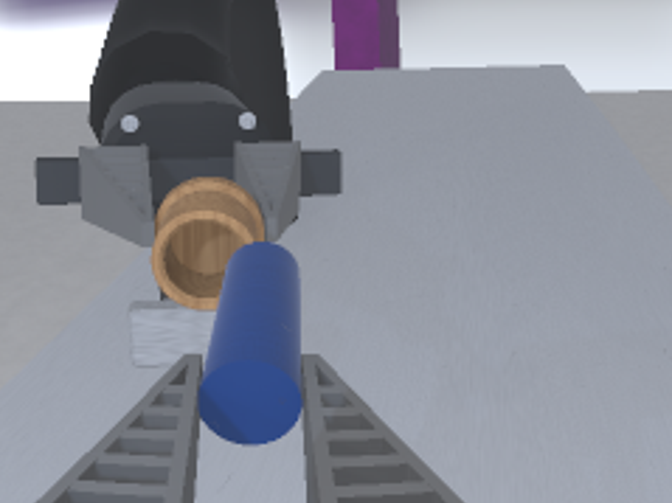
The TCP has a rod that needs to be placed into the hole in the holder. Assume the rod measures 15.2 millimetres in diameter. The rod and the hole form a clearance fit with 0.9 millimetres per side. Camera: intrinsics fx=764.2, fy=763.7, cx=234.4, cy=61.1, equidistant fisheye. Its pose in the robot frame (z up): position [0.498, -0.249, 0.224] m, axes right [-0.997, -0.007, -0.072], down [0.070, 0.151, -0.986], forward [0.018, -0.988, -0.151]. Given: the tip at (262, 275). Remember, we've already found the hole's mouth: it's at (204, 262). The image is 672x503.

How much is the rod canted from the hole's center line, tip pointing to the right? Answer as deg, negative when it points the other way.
3.5
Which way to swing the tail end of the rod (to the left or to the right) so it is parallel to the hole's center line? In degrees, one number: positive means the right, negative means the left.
3.5
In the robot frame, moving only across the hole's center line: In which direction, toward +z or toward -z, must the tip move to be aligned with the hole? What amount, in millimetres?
3.5 mm +z
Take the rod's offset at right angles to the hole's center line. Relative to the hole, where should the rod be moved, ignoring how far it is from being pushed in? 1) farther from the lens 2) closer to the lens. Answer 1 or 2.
2
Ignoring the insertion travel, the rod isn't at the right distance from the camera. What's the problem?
It's too far from the camera.
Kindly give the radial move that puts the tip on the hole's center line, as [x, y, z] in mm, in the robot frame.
[11.5, -0.2, 3.5]
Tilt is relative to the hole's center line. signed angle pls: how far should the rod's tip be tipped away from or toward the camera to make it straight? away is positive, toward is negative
+2.1°
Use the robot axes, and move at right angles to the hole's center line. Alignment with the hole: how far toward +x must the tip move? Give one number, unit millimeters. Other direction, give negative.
11.5
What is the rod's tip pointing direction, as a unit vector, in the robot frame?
[-0.06, -1.00, -0.03]
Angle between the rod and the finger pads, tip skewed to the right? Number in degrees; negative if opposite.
2.9
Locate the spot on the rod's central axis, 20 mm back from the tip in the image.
(258, 319)
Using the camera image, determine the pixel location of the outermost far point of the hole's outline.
(203, 300)
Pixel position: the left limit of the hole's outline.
(163, 260)
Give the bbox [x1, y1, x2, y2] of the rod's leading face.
[225, 241, 299, 308]
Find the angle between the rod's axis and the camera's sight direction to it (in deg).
23.5
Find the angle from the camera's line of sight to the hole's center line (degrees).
20.6
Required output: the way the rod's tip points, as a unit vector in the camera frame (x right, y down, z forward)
[0.07, -0.13, 0.99]
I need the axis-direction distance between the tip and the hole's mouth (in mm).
0.7
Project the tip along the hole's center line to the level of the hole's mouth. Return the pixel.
(262, 274)
